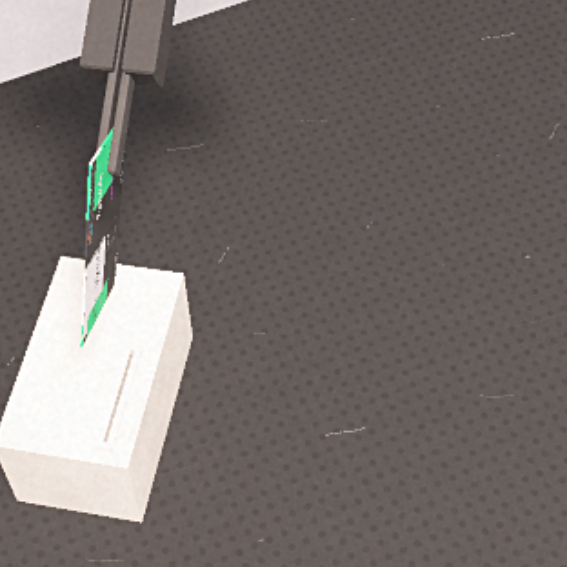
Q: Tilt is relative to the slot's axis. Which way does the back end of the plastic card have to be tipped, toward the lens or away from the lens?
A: Toward the lens
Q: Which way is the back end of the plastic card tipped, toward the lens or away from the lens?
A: Away from the lens
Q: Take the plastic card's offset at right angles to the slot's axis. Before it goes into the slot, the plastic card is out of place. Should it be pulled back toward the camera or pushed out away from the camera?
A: Pushed out
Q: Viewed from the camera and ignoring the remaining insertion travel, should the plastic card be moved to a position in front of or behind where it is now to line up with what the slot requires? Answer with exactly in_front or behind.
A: behind
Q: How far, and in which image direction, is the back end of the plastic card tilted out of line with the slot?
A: 14° to the right
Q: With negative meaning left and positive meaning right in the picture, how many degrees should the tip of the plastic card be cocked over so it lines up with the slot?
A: 14°
